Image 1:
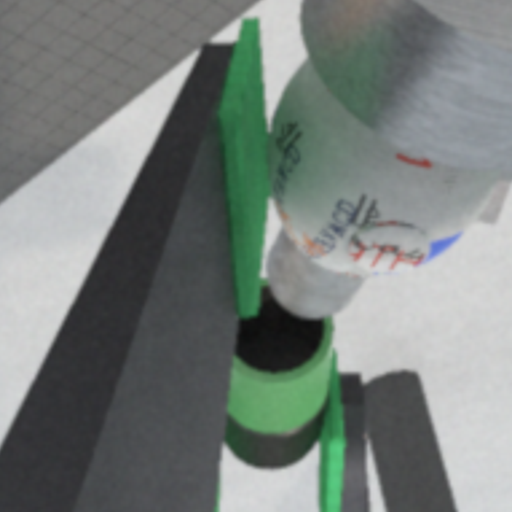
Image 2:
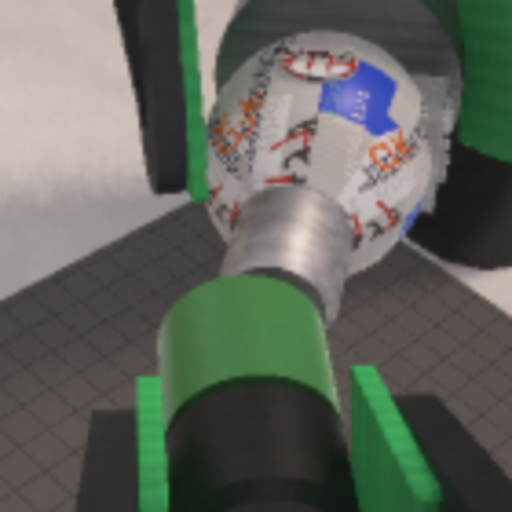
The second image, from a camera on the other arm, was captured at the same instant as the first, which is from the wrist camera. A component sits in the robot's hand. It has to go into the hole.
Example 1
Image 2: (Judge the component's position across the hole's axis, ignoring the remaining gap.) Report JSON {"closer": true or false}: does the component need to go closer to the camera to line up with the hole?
{"closer": true}
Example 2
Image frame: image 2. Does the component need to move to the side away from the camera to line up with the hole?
No
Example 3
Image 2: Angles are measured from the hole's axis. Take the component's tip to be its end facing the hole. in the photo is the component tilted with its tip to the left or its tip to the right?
left
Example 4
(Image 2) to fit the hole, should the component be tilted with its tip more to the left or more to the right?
right
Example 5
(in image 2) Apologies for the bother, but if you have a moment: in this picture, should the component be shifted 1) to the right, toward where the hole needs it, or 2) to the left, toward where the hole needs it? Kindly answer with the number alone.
2
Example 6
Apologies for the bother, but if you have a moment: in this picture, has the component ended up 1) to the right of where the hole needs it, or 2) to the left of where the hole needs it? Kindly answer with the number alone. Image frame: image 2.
1
